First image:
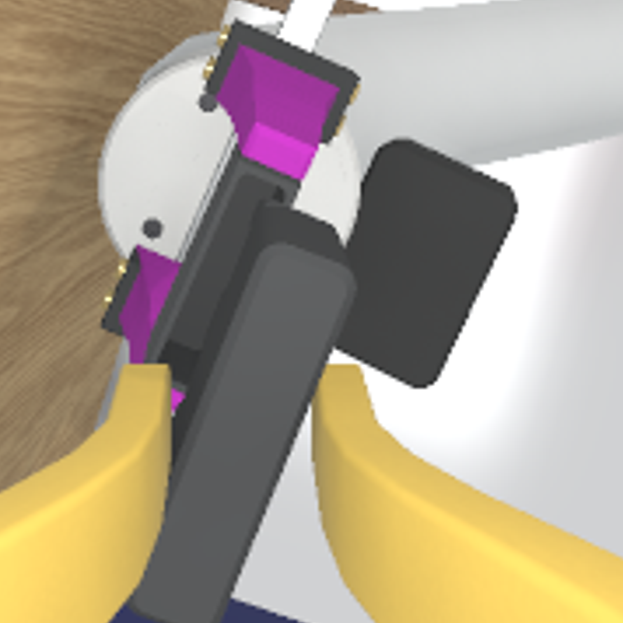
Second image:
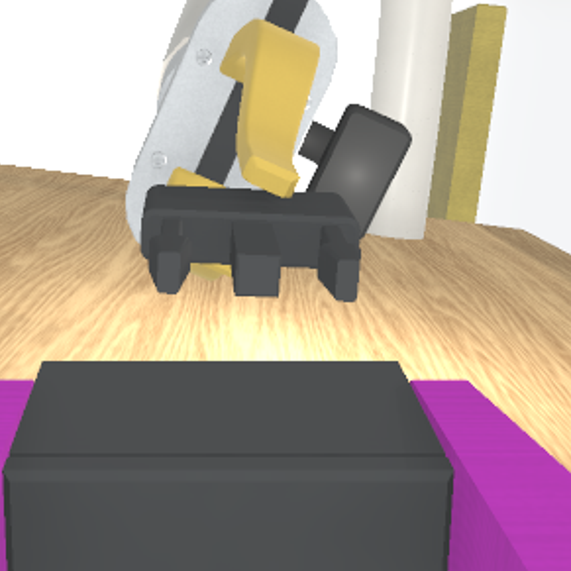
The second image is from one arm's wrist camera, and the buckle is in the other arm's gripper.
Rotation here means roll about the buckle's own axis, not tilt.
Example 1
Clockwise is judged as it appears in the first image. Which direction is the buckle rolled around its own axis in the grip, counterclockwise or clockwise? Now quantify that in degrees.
clockwise, 21°

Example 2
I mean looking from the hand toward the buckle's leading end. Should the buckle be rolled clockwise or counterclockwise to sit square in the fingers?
counterclockwise
